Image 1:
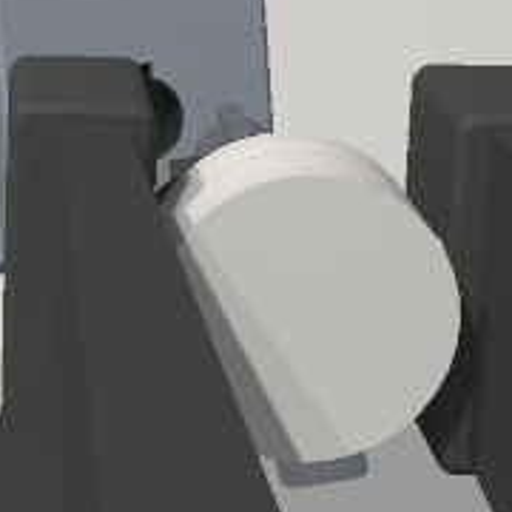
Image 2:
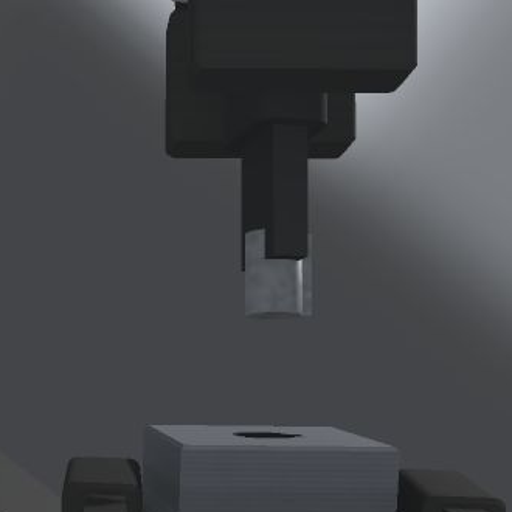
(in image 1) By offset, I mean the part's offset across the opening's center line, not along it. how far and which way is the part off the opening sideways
3.8 mm right
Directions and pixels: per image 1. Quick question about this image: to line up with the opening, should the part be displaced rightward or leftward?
It should be displaced leftward.
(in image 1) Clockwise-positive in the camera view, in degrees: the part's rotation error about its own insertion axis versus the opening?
-4.4°
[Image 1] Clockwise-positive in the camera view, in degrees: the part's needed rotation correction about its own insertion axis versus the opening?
4.4°
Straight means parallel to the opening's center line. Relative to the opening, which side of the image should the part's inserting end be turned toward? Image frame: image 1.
Left
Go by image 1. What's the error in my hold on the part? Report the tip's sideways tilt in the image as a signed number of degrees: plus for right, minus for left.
9.1°
